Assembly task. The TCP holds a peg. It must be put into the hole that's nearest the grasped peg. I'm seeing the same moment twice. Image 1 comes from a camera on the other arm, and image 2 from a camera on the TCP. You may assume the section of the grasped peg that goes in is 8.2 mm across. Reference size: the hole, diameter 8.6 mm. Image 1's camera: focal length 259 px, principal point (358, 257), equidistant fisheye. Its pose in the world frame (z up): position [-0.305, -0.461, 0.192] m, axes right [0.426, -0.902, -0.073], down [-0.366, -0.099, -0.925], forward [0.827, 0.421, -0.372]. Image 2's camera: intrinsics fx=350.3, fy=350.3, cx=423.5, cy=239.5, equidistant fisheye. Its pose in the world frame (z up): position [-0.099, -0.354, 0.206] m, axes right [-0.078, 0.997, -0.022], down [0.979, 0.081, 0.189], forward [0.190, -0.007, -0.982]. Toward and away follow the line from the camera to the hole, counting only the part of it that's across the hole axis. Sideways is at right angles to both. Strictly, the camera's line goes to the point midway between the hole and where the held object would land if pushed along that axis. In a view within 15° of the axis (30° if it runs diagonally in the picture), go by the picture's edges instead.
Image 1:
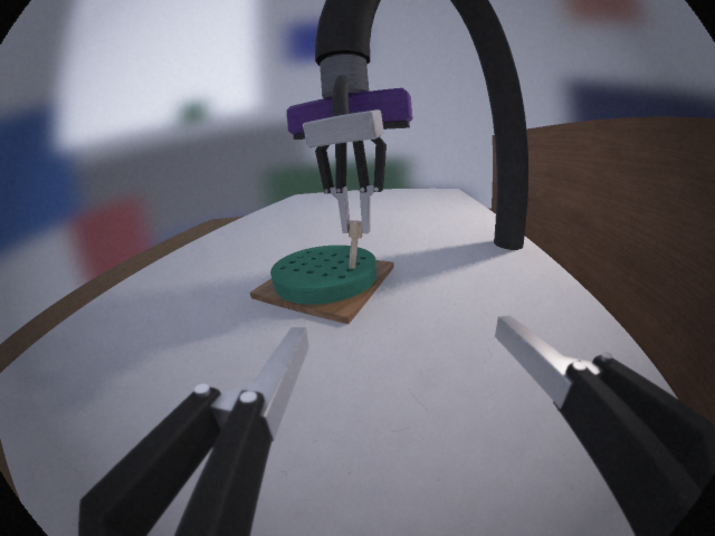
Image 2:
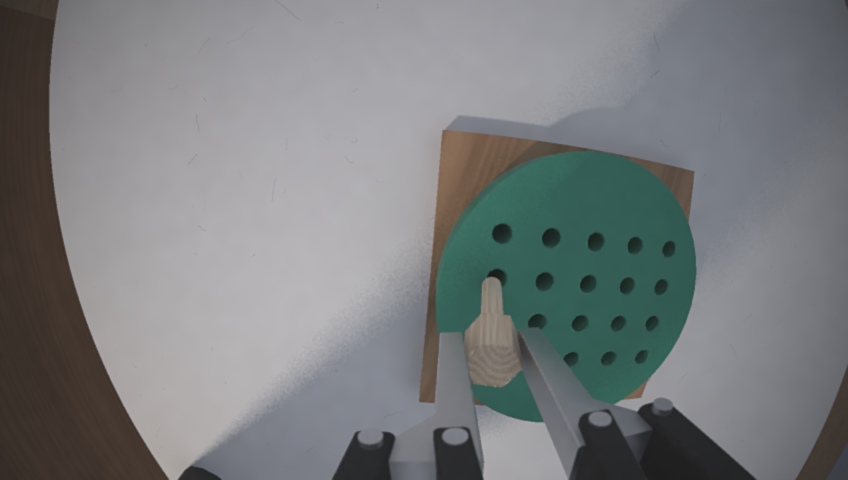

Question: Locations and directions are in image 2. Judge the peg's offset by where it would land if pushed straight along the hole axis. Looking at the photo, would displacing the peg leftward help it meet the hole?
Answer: No

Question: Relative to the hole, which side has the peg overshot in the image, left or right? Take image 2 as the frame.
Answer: Left

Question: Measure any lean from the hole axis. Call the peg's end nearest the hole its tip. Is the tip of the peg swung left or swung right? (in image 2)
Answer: It's swung right.

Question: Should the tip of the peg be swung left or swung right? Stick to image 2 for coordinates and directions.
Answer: It should be swung left.

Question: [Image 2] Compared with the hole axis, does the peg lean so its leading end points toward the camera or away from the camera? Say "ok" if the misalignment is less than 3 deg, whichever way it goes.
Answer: ok

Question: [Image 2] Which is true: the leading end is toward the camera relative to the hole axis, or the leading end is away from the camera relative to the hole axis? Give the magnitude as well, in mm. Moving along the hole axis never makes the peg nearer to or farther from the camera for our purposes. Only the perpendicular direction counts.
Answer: 0.5 mm away

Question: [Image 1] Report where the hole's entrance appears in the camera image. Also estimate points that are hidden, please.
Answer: (349, 269)

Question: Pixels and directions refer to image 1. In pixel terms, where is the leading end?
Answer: (351, 267)

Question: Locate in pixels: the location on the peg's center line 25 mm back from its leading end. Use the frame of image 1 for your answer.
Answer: (353, 248)

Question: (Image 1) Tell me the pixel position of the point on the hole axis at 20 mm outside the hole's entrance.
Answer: (348, 254)

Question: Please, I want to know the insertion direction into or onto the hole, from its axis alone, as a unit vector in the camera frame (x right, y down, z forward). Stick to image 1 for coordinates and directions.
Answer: [0.07, 0.93, 0.37]

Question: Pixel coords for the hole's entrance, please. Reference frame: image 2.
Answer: (496, 279)

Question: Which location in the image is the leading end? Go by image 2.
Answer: (491, 285)

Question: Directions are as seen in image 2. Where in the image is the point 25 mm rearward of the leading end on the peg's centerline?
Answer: (492, 313)

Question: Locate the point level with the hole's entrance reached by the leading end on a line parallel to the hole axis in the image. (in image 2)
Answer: (490, 283)

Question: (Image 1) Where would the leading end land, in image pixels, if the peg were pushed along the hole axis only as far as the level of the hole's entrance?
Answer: (352, 269)
